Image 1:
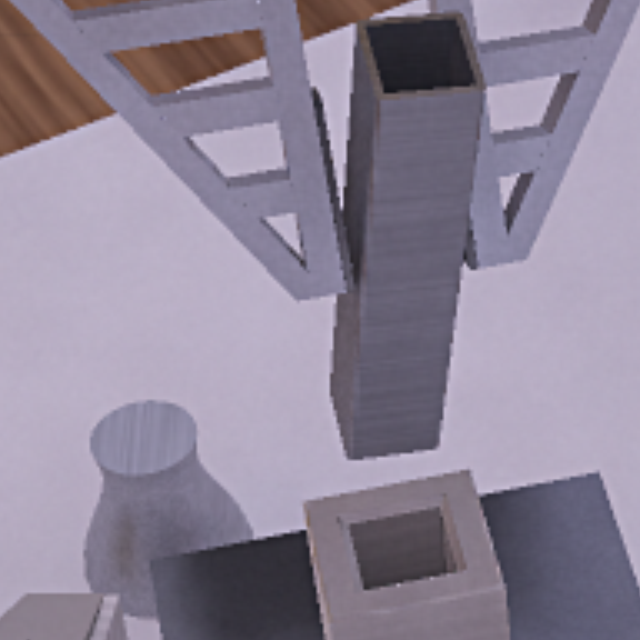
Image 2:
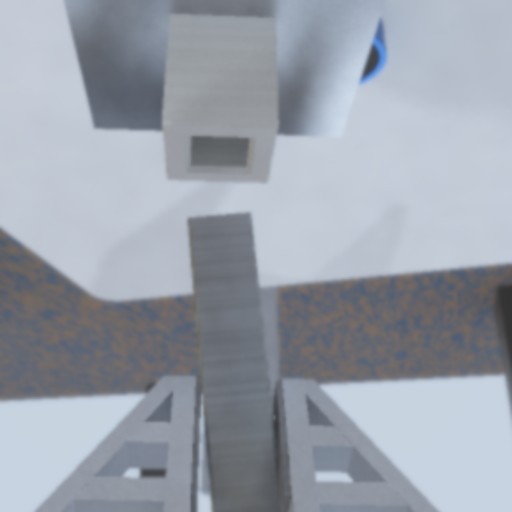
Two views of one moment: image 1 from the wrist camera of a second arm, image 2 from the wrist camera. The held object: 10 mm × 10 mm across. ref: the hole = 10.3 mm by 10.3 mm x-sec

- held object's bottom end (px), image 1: [384, 417]
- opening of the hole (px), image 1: [401, 542]
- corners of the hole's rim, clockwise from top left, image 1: [347, 518], [439, 500], [457, 565], [363, 584]
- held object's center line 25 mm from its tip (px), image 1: [399, 267]
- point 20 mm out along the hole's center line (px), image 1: [383, 409]
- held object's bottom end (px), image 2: [219, 222]
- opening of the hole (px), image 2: [218, 155]
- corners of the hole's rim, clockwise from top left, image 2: [189, 138], [250, 140], [246, 171], [189, 170]
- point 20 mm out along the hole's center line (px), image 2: [216, 260]
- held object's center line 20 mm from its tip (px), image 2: [231, 349]
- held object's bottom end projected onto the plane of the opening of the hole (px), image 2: [221, 143]
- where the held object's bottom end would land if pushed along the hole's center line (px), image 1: [397, 516]

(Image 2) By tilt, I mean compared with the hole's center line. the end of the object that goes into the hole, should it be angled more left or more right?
right

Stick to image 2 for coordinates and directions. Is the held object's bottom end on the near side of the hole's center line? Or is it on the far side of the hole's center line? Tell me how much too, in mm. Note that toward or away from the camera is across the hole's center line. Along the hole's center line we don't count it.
4.0 mm to the near side

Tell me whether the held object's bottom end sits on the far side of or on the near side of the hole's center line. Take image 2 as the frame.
near side

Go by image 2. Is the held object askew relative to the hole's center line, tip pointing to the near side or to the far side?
near side

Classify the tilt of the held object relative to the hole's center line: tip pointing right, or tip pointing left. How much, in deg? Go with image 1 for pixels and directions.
8 degrees left

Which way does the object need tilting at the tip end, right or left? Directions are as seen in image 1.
Right
